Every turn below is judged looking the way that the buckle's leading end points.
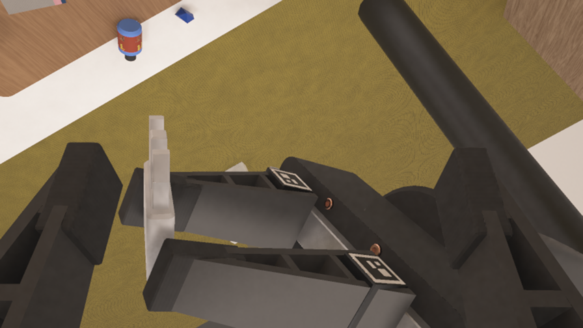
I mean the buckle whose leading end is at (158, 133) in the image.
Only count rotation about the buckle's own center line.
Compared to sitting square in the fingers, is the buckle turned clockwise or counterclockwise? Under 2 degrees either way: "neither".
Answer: Counterclockwise
